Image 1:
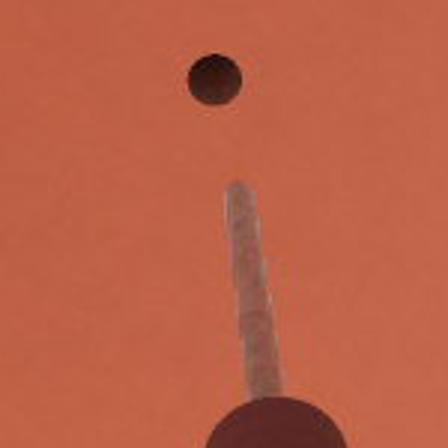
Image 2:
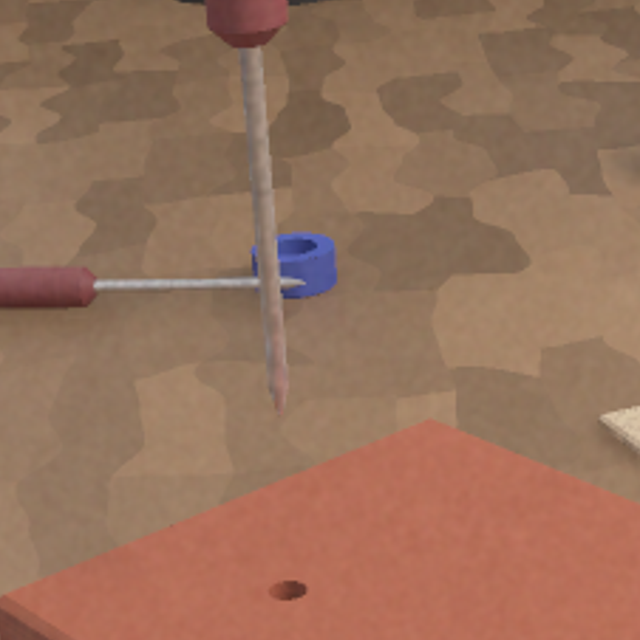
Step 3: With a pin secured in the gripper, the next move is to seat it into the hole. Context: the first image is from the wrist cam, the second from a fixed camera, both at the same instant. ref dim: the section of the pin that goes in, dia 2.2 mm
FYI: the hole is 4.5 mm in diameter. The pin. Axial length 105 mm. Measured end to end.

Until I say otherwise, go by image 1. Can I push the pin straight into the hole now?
Yes. It's lined up and straight, so guide it straight in.
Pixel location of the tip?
(235, 181)
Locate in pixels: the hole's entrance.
(214, 80)
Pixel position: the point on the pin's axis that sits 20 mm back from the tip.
(251, 295)
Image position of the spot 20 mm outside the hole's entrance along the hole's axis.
(226, 167)
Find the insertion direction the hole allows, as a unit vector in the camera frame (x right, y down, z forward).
[0.00, -0.20, 0.98]
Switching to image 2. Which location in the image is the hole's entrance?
(287, 590)
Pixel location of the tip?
(280, 415)
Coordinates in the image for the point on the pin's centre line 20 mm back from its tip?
(265, 236)
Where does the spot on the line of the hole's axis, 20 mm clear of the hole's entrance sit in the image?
(274, 426)
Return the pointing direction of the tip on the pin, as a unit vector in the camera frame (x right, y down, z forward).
[0.10, 0.88, 0.46]
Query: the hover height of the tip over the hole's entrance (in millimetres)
21.3
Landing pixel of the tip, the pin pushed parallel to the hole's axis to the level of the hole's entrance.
(295, 590)
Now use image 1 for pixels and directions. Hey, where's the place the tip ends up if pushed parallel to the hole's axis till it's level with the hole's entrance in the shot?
(222, 86)
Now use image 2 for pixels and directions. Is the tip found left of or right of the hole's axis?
Right
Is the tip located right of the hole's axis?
Yes
